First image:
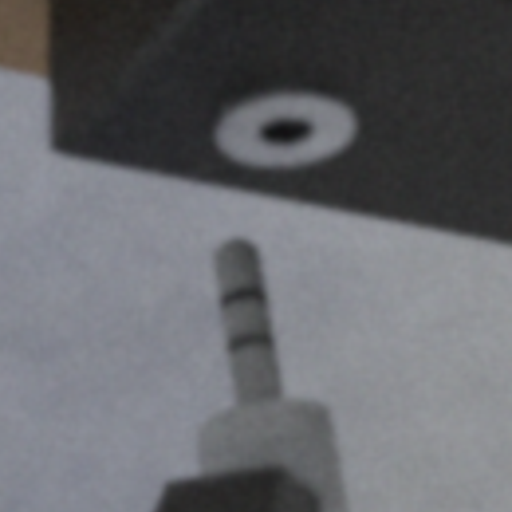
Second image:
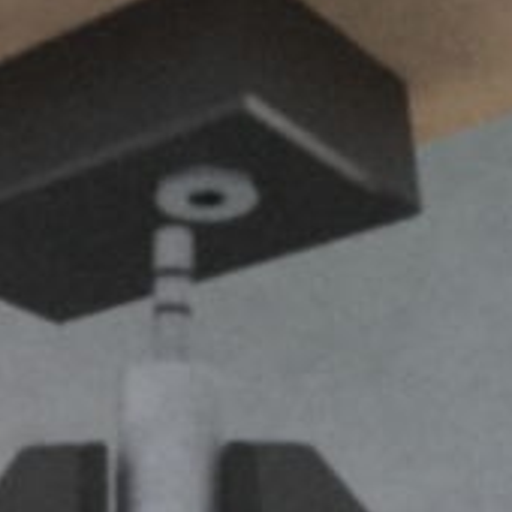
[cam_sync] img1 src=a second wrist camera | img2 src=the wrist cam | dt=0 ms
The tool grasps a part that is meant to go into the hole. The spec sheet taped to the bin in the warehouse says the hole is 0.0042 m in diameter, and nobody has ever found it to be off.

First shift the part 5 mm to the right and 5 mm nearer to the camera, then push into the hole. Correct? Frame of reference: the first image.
Not yet. Tilt the part's back end 4° to the left, pivoting on its tip. Then make that move, and push it straight in.
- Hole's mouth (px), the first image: [285, 131]
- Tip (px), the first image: [234, 246]
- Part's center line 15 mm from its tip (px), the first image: [266, 439]
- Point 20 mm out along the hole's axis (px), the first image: [312, 387]
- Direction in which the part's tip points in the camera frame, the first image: [-0.13, -0.83, 0.53]
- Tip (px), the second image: [174, 230]
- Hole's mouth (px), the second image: [207, 198]
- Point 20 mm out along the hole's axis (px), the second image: [213, 390]
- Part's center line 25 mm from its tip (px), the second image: [169, 499]
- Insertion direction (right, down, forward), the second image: [0.01, -0.86, 0.51]
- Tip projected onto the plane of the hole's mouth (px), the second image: [172, 171]
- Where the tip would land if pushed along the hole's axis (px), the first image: [228, 171]

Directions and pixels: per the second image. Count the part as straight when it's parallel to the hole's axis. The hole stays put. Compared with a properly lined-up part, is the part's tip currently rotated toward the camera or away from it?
The tip is rotated 4° toward the camera.

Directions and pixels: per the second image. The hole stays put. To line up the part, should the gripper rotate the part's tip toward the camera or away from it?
Rotate the tip 4° away from the camera.
